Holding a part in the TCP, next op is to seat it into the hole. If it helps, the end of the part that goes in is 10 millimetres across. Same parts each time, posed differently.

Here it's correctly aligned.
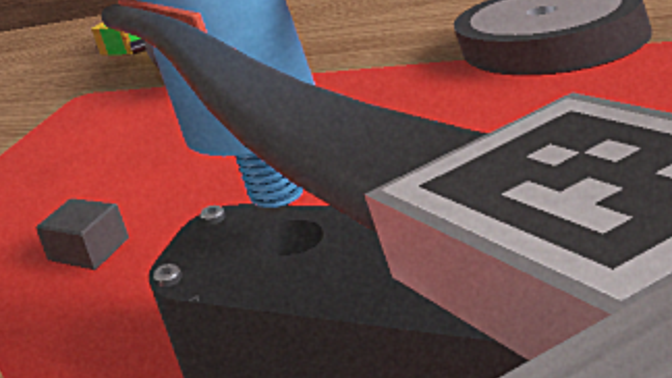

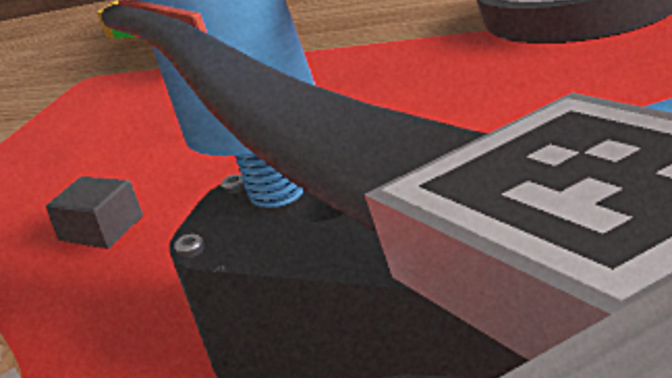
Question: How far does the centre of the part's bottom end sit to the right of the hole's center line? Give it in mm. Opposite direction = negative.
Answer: -7
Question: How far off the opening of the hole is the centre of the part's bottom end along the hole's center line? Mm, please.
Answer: 0 mm

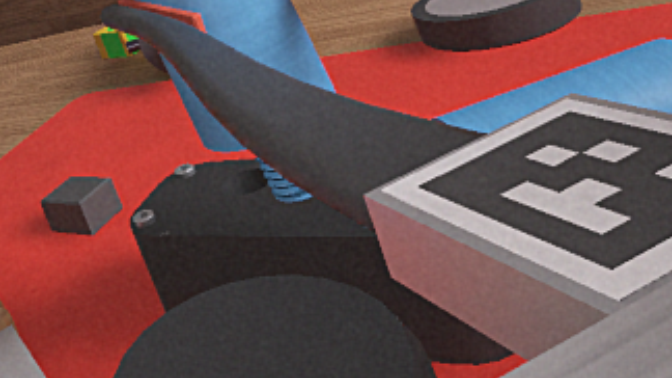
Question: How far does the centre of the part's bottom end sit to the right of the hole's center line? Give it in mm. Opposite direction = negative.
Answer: 9
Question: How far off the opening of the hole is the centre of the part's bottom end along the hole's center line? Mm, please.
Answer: 9 mm

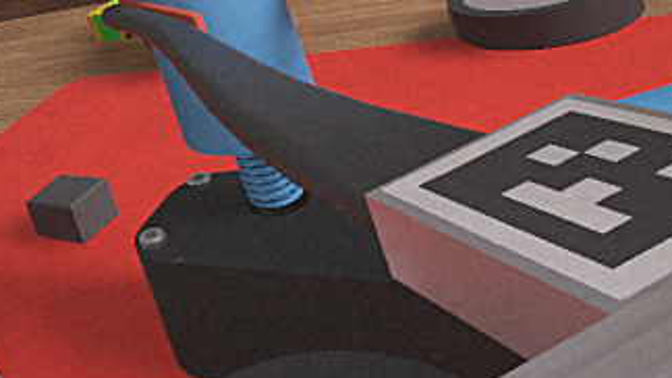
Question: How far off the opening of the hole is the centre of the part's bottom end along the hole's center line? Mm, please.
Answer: 1 mm

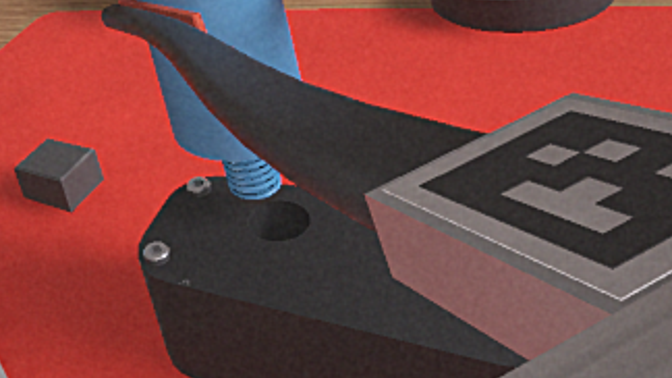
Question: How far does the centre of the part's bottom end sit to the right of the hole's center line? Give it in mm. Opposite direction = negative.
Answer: -3
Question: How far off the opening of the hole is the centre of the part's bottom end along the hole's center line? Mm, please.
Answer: 6 mm

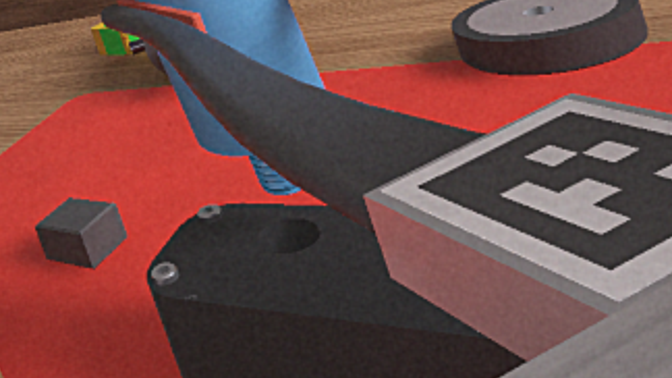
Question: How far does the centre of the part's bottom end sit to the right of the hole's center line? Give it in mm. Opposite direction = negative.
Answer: 3
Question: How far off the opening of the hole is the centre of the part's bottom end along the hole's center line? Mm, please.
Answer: 8 mm

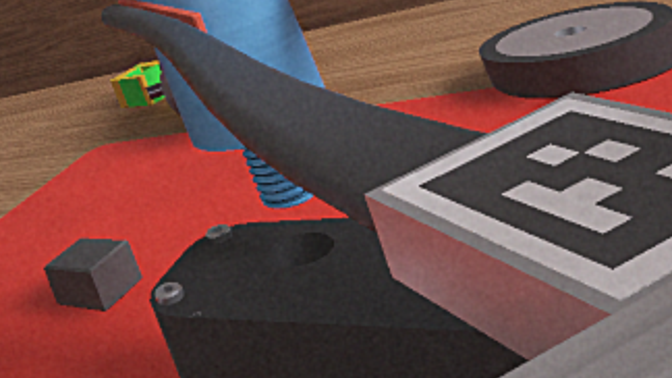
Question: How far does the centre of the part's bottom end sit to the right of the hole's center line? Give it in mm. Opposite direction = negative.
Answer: 2
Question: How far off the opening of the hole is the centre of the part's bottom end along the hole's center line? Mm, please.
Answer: 8 mm

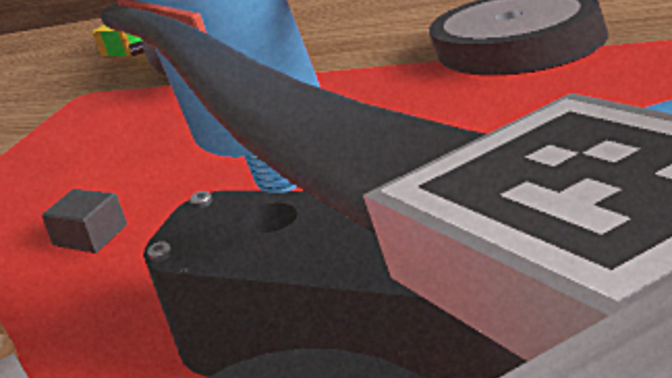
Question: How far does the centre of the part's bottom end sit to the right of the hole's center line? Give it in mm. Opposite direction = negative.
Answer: 5
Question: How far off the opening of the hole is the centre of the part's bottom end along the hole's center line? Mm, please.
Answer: 13 mm
